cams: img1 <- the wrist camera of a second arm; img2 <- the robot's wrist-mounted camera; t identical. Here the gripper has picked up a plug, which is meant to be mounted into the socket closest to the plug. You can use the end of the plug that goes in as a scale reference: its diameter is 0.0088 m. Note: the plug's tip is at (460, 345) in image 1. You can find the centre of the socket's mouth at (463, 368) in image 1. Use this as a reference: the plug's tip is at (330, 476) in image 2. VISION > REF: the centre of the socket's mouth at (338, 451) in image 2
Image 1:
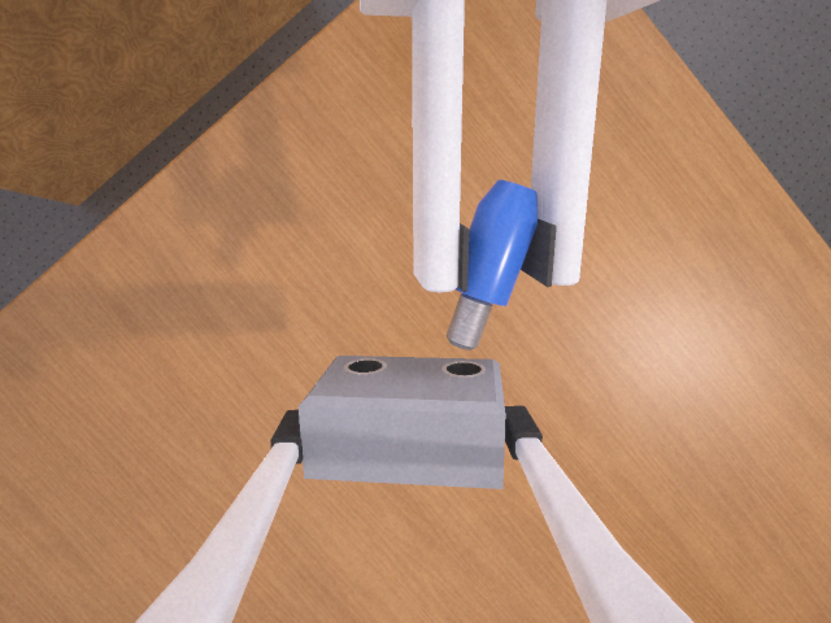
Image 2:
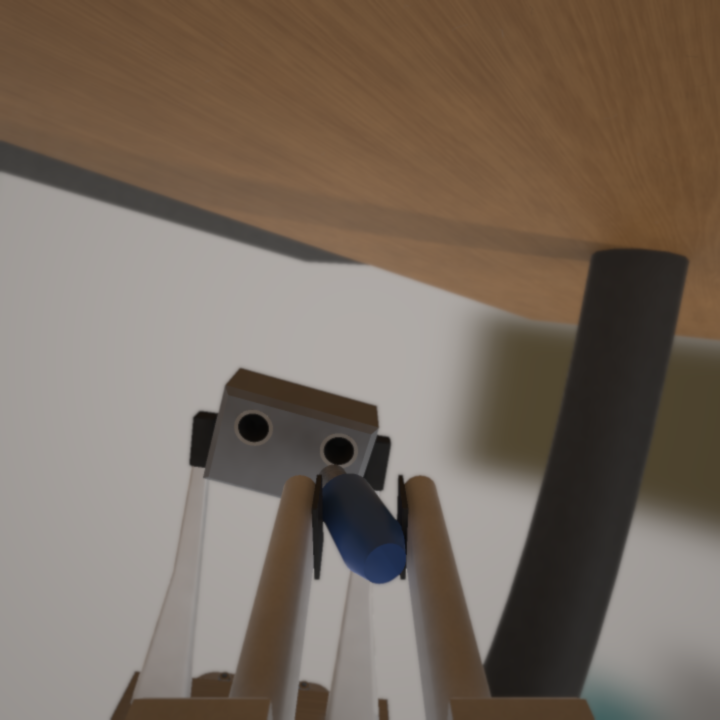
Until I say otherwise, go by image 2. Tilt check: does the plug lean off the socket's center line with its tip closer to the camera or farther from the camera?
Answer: farther

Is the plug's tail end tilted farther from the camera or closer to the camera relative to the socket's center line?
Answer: closer

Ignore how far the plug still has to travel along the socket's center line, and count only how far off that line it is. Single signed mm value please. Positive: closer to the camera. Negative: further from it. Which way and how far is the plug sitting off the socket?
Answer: -4.4

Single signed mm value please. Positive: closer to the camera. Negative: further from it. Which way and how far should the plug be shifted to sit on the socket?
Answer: 4.4

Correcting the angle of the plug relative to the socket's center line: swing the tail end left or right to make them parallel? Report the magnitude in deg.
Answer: 19° left

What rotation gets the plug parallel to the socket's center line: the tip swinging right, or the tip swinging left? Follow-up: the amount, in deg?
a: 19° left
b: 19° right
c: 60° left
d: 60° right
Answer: b

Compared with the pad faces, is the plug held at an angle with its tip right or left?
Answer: left

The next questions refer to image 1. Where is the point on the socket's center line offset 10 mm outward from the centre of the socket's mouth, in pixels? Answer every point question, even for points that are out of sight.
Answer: (464, 334)

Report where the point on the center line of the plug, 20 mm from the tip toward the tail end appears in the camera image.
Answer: (486, 273)

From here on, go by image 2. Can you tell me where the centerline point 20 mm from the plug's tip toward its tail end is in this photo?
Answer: (352, 510)

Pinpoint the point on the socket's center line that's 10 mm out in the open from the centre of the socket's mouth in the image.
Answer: (337, 466)

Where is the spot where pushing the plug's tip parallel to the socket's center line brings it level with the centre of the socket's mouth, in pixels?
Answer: (332, 463)

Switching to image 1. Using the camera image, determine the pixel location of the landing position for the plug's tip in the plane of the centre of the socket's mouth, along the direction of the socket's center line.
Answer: (459, 375)

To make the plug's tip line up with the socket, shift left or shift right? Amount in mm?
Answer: 1.0 mm right

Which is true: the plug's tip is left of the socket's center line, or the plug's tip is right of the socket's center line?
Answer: left
